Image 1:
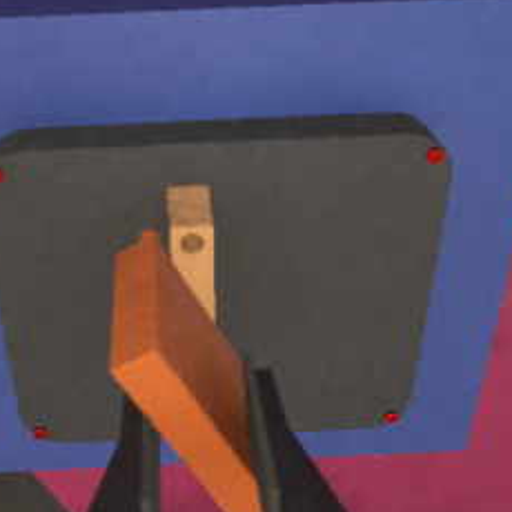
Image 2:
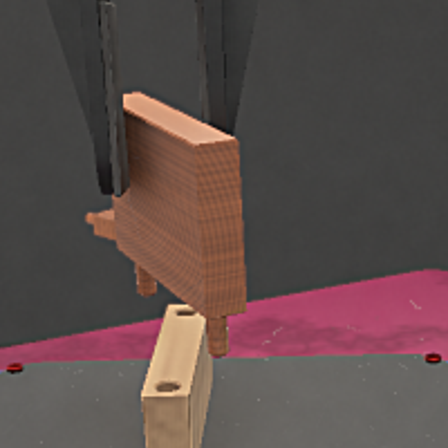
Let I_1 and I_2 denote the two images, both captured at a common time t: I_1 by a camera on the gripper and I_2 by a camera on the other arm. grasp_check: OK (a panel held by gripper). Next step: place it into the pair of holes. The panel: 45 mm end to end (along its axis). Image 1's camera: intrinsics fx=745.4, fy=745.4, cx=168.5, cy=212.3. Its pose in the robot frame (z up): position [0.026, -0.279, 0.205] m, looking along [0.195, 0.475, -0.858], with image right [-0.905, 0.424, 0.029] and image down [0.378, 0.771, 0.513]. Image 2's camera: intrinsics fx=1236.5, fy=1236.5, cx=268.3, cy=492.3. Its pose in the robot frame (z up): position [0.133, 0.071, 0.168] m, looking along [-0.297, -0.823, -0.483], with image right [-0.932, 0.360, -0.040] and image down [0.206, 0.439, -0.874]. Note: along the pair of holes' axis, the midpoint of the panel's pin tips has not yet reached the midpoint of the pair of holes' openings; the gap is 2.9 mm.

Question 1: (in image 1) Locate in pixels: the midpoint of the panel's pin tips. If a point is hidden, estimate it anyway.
[195, 304]
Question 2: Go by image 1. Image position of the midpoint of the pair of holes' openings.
[194, 319]
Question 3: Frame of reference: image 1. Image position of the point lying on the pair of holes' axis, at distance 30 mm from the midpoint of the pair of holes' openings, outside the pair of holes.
[202, 414]
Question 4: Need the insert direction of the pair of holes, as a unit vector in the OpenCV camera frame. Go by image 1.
[-0.03, -0.51, 0.86]
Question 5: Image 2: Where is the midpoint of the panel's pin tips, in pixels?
[181, 322]
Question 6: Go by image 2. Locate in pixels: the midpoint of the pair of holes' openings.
[177, 346]
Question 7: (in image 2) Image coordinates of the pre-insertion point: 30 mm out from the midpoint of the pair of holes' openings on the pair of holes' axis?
[166, 211]
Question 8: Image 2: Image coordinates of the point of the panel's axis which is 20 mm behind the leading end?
[174, 234]
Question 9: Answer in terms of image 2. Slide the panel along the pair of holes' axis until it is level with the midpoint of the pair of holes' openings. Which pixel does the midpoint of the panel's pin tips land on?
[181, 334]
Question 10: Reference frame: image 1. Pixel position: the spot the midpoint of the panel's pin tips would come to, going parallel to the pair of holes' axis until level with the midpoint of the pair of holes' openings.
[194, 296]
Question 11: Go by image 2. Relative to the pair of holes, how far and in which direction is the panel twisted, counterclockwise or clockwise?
It's twisted 27° counterclockwise.
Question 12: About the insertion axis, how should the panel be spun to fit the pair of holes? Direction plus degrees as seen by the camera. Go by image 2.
CW 27°
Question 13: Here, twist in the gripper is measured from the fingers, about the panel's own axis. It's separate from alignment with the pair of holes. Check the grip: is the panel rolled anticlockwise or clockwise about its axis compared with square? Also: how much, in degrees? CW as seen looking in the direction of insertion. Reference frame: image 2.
24° anticlockwise
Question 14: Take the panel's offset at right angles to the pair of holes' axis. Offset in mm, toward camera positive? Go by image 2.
-7 mm
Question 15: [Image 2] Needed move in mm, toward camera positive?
7 mm
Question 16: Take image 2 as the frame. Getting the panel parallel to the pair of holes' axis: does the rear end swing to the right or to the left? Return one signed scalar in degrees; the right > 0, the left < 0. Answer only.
0
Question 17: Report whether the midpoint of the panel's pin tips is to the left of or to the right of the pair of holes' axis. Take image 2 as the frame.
Right
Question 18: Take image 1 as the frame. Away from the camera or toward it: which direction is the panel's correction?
Away from the camera.
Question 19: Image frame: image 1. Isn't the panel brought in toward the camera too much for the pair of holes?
Yes
